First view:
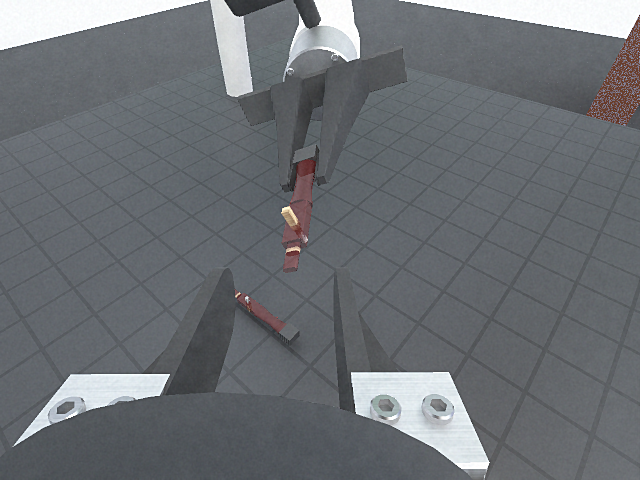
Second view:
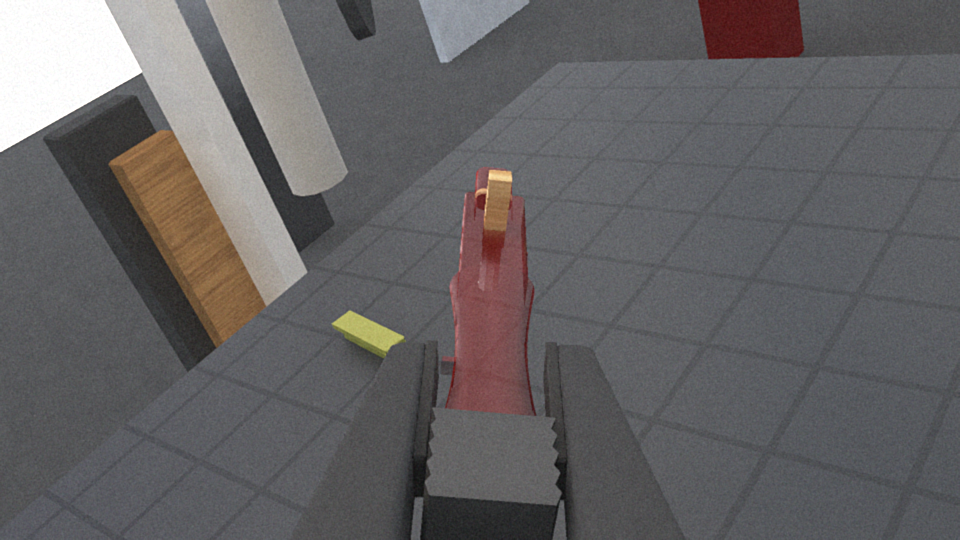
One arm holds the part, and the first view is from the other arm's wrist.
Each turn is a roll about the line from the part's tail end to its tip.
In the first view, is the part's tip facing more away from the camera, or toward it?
toward
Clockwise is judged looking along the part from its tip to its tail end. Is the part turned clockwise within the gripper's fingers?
no
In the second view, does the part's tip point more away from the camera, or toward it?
away
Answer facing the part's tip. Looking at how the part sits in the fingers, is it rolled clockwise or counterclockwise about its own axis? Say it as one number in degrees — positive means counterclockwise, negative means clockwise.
5.1
